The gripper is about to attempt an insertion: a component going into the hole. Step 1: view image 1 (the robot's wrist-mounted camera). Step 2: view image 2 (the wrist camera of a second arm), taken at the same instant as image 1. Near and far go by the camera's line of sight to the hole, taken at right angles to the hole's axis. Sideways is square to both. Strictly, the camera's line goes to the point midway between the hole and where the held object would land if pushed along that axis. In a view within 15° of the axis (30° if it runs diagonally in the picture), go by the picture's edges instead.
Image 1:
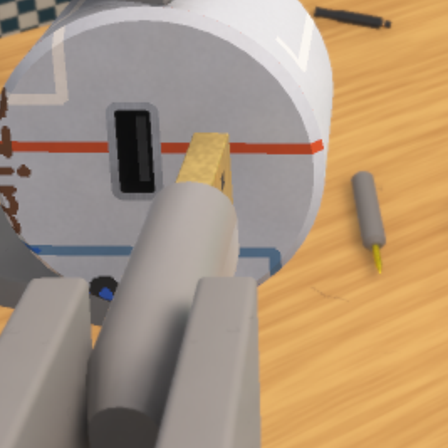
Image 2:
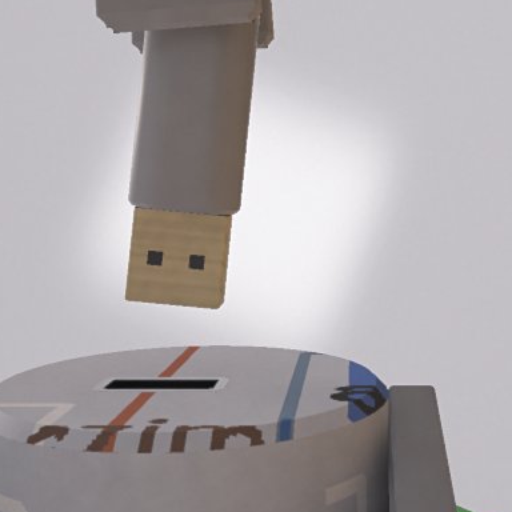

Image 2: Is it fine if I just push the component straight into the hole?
Not yet. Swing the component's rear end 5 deg left and 3 deg away from the camera, pivoting on its leading end. Shift the component 1.4 mm left and 11.8 mm toward the camera. Then push it straight in.
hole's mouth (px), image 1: (134, 151)
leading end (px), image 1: (214, 172)
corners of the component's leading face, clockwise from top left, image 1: (193, 131), (229, 132), (234, 212), (199, 211)
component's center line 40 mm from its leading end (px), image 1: (136, 414)
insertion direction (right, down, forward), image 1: [0.03, -0.29, 0.96]
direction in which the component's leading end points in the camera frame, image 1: [0.07, -0.38, 0.92]
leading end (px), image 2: (175, 302)
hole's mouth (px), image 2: (162, 384)
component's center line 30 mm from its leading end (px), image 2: (198, 69)
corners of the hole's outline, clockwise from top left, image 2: (101, 389), (114, 379), (219, 379), (212, 389)
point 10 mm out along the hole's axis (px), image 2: (163, 295)
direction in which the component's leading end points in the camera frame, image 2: [-0.10, 1.00, -0.02]
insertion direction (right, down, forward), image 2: [0.00, 1.00, -0.06]
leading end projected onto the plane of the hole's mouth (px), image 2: (174, 363)
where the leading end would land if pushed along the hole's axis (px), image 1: (222, 145)
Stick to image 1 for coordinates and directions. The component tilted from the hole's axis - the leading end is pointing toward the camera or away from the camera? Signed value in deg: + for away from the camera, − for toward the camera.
-6
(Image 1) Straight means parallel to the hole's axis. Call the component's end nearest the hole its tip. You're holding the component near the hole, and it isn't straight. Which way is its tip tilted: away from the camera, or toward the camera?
toward
